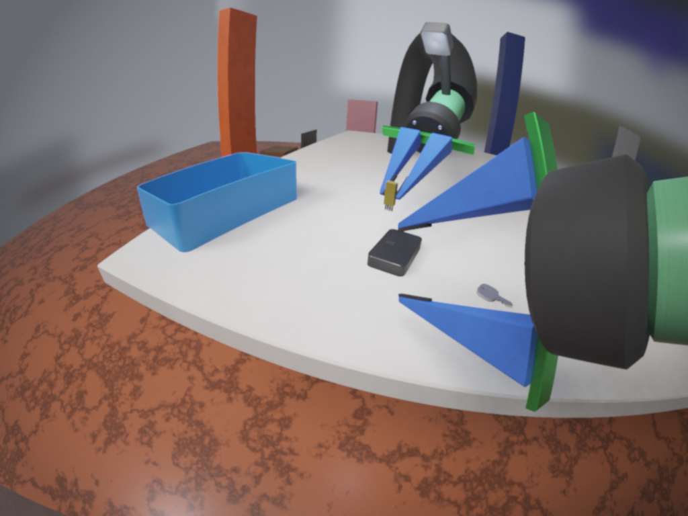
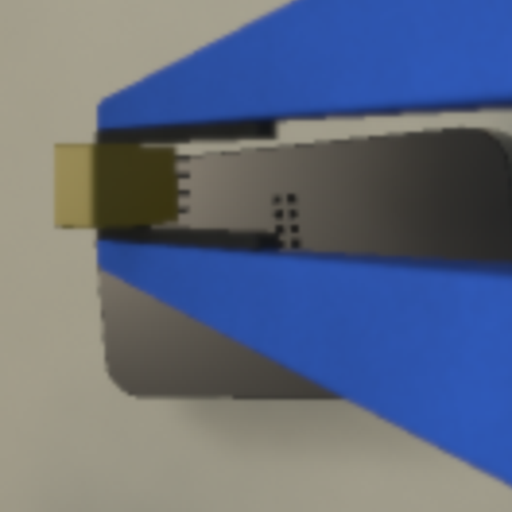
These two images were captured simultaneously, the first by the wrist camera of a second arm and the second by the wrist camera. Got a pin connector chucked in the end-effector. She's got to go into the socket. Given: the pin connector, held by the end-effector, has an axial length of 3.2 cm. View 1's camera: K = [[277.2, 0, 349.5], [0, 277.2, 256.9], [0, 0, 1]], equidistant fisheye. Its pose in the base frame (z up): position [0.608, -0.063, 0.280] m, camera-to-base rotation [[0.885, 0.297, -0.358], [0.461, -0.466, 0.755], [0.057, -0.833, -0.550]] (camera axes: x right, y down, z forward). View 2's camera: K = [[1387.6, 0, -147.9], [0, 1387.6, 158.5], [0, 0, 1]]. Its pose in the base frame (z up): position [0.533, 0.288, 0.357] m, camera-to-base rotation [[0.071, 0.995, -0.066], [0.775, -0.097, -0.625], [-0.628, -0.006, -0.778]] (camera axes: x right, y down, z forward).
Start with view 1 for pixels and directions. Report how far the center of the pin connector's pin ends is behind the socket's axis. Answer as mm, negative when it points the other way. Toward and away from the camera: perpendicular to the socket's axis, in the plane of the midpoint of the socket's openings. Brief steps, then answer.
View 1: tip at (388, 210), socket at (390, 242)
View 2: tip at (180, 184), socket at (286, 221)
Let g be the gap along the axis, d the offset away from view 1's camera, and s the offset to the right in view 1
s ≈ -6.7 mm
In view 1 it looks 33.5 mm out along the axis: 0.87 g + 0.49 d + 0.01 s = 33.5
In view 2 it looks 14.6 mm out along the axis: 0.37 g - 0.89 d - 0.27 s = 14.6
Solving: g = 37.8 mm, d = 1.4 mm
Final answer: 1.4
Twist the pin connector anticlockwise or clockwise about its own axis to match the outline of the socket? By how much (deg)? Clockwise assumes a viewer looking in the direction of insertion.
anticlockwise, 5 degrees
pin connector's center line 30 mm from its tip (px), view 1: (391, 183)
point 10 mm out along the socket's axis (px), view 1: (391, 235)
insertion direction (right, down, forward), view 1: [-0.06, 0.83, 0.55]
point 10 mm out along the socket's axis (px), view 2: (263, 223)
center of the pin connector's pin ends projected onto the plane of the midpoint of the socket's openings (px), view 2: (278, 182)
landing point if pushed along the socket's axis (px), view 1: (384, 241)
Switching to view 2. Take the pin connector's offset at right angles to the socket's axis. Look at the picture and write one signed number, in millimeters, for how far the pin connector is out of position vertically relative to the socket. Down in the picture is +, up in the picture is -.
-6.8 mm
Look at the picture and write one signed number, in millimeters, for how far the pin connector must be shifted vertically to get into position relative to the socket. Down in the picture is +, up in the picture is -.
+6.8 mm
